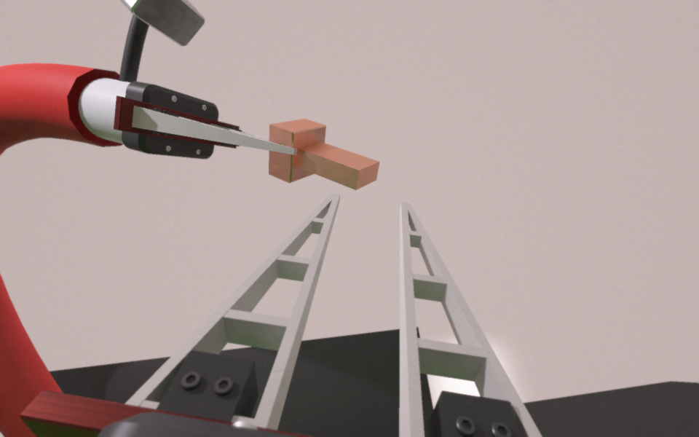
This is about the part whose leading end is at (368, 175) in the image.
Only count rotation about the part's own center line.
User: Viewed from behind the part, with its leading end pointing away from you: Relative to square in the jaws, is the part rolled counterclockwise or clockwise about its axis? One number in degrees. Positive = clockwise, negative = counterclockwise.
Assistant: 19

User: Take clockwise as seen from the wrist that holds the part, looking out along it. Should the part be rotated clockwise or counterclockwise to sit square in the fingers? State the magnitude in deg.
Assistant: Counterclockwise, 19°

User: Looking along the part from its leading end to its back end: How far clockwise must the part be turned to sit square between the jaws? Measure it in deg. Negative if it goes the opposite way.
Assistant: 19
